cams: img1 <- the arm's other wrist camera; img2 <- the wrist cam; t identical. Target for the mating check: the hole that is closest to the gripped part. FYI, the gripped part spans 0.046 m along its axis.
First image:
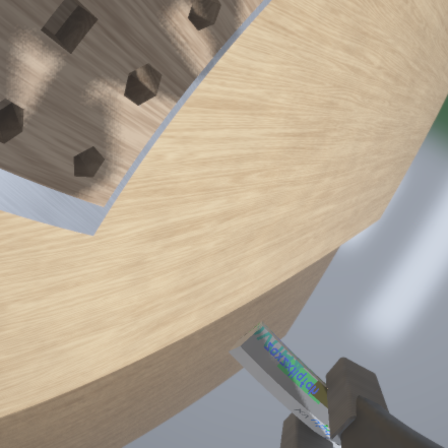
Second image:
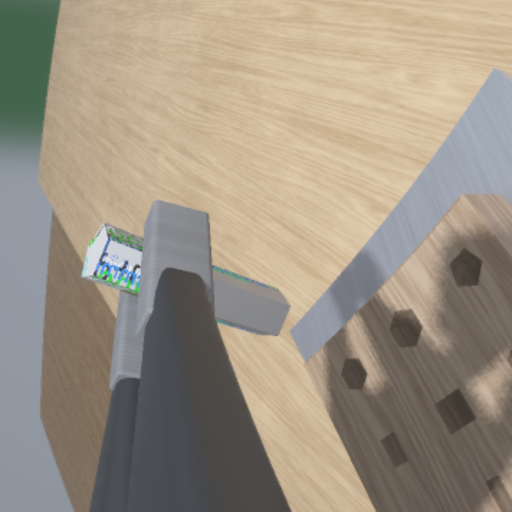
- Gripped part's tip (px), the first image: (246, 336)
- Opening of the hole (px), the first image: (88, 163)
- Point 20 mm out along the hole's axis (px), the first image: (109, 193)
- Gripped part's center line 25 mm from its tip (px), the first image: (314, 400)
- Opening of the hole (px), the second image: (466, 269)
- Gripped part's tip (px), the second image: (272, 314)
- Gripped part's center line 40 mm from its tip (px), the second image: (122, 262)
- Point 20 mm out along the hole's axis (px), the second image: (436, 275)
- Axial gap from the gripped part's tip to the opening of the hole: 88 mm
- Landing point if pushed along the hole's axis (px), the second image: (463, 276)
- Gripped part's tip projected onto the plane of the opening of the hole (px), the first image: (89, 157)
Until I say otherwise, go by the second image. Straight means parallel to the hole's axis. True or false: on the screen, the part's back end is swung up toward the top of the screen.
True
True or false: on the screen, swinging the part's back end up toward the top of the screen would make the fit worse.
True
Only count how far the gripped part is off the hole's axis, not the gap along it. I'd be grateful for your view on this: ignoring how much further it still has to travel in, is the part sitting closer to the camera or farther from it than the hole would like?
farther
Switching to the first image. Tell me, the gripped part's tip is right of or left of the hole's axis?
Right
